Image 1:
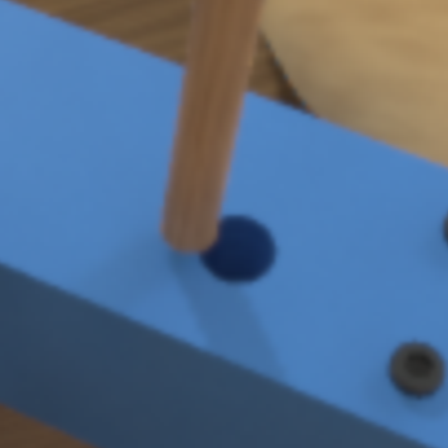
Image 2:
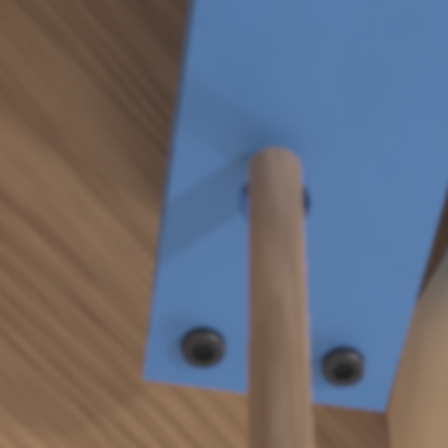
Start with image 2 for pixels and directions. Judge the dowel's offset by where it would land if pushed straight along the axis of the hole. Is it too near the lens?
Yes
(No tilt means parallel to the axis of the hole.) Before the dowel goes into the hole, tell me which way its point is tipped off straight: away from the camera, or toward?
Toward
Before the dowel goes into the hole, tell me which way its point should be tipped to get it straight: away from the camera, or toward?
Away
